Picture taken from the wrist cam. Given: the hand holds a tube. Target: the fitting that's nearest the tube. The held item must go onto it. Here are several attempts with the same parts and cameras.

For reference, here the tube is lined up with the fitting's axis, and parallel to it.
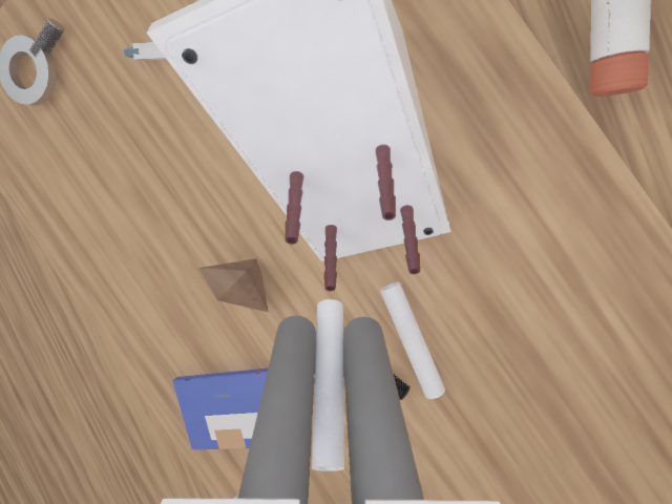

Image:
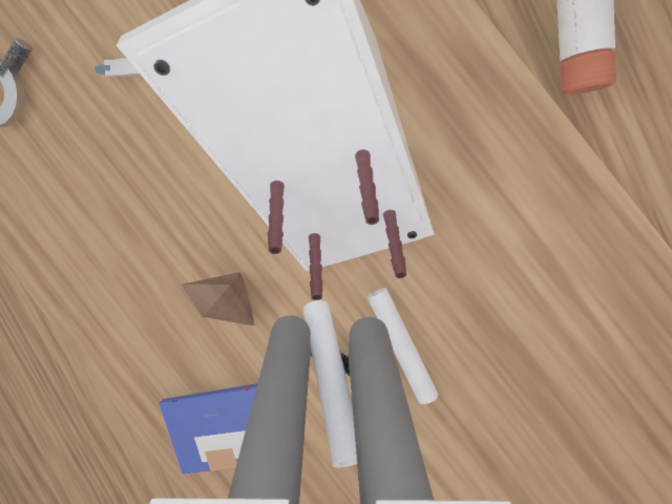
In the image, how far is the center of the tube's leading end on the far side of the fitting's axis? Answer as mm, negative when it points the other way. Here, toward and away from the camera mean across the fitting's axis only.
1.4

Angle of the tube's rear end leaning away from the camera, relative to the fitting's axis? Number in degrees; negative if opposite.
-4

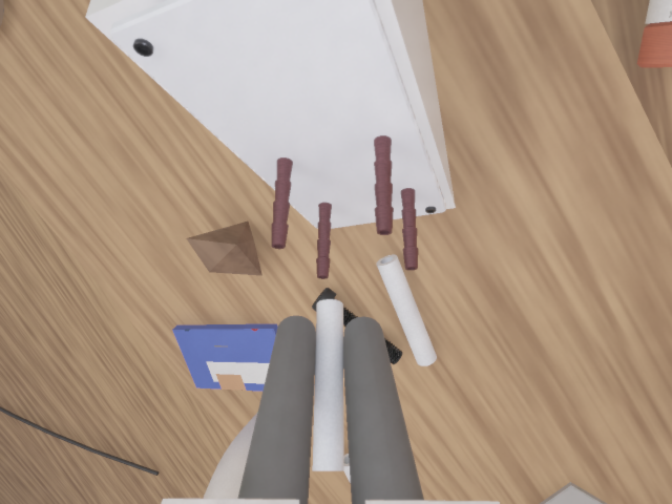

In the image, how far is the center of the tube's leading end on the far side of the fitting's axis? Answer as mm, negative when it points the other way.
4.2

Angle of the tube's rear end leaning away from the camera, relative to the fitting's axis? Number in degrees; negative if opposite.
-7

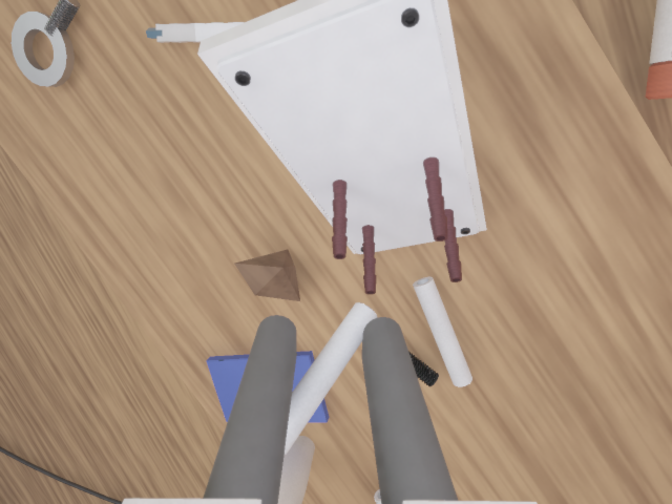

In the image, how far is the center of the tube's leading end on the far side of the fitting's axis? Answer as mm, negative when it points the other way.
-6.2

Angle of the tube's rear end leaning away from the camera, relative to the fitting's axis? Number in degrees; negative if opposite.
-4
